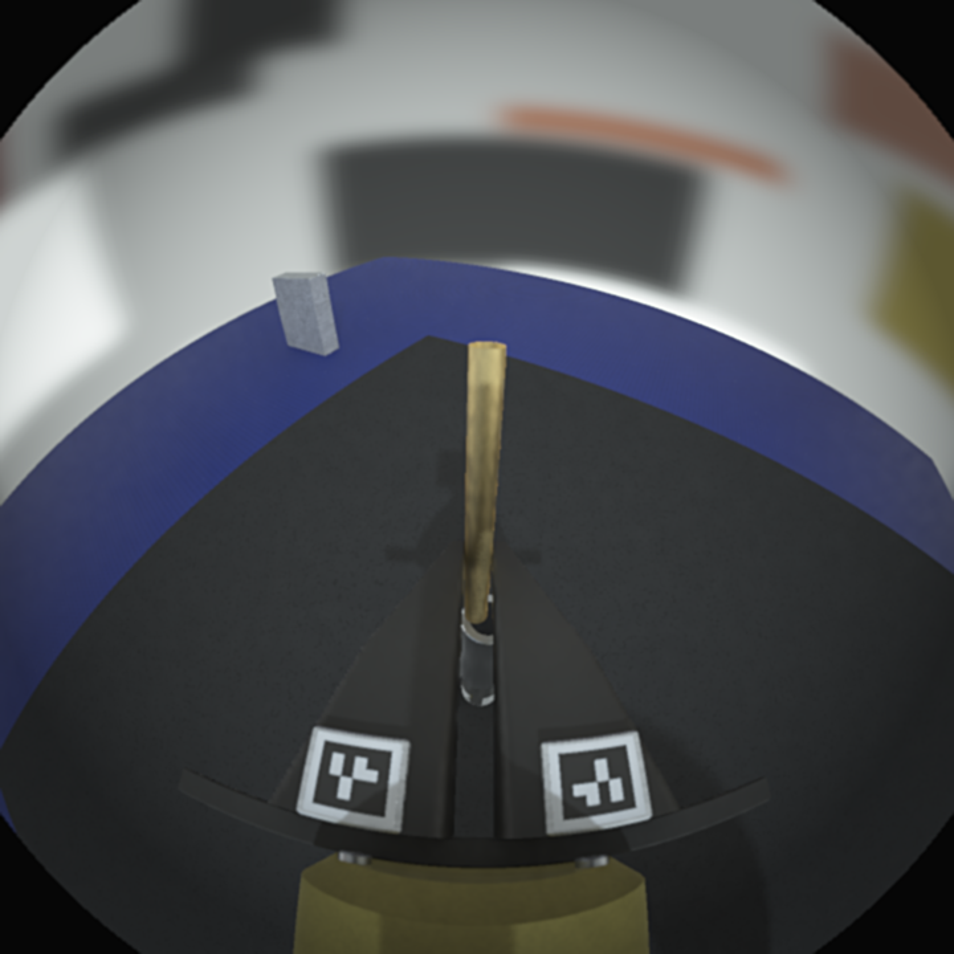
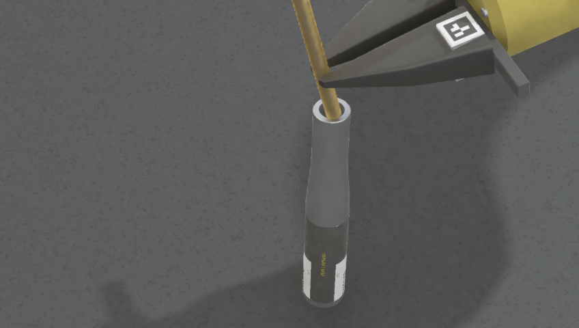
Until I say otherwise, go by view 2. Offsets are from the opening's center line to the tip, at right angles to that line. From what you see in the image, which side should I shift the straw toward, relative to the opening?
The left

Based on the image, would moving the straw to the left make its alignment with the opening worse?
No

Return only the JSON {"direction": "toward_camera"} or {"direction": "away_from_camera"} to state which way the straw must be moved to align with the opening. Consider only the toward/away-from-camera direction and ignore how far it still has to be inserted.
{"direction": "away_from_camera"}

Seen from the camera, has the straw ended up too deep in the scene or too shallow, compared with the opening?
Too shallow

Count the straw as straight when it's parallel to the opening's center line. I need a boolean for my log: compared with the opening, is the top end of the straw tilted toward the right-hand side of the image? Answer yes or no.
no

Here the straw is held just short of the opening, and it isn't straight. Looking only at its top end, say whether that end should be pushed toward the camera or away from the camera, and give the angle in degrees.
Away from the camera, 5.3°
